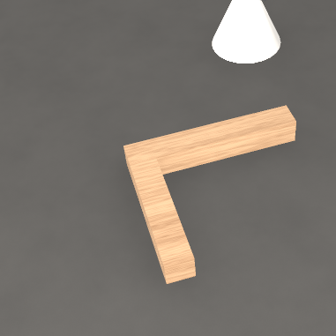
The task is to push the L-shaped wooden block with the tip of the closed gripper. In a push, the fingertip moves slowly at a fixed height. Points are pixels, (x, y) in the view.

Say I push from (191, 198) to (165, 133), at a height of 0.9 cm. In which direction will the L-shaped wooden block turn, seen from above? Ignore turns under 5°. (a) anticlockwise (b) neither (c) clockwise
c
